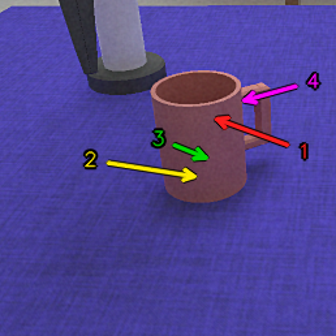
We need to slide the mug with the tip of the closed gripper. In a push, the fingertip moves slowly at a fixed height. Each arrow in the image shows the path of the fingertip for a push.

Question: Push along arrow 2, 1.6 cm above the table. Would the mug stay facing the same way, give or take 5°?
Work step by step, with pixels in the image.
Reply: The push goes from (108, 162) to (194, 176).
In the image, it goes mostly right.
The center of mass is at (209, 139). Projected to the push's height, it's at (211, 161).
The push's line passes below the center of mass.
Pushing right, below the center of mass, turns it counterclockwise.
Answer: No.
